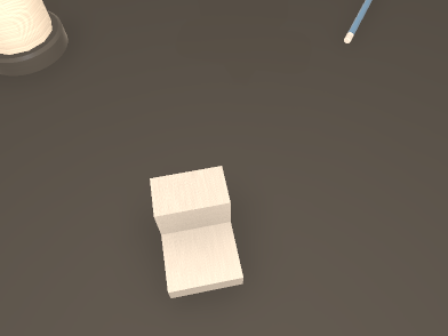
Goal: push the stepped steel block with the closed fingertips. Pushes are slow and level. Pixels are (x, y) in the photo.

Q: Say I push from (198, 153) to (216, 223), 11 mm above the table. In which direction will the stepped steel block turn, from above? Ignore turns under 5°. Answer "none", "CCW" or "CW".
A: CW
